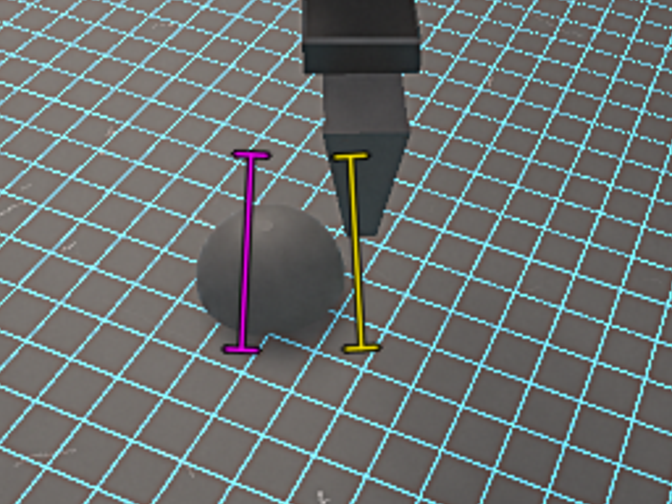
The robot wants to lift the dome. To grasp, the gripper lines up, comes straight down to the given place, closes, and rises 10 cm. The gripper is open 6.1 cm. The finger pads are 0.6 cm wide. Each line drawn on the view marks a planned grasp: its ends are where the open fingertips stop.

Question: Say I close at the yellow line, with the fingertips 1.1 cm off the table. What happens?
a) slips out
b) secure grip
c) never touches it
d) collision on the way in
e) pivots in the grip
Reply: c
